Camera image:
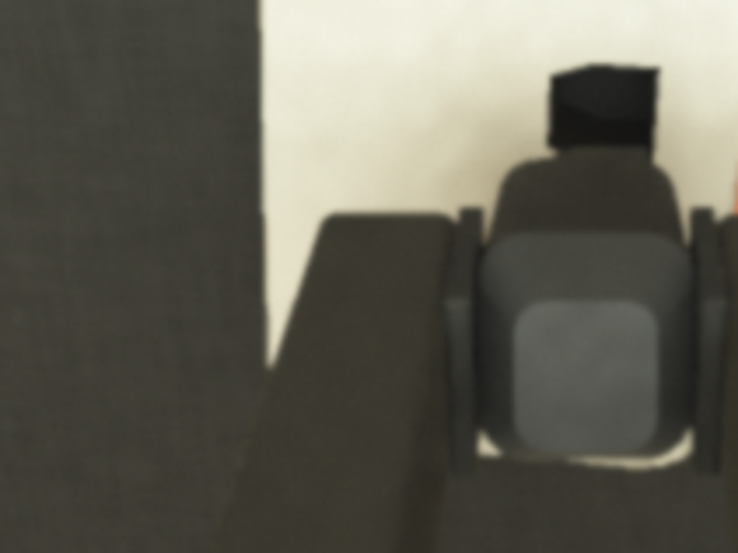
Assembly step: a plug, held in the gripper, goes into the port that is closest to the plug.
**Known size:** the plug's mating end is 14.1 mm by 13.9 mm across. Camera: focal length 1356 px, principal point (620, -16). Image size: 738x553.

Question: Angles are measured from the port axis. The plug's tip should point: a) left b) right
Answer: b
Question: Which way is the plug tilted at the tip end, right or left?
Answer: Left
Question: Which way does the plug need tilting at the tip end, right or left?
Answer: Right
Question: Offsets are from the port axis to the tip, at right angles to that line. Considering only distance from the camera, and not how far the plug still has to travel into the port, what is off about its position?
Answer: It is too far from the camera
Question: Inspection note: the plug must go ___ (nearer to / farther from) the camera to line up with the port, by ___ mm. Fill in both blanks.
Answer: Nearer to, 5 mm
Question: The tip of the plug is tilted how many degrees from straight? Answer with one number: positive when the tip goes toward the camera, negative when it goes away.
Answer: -10°
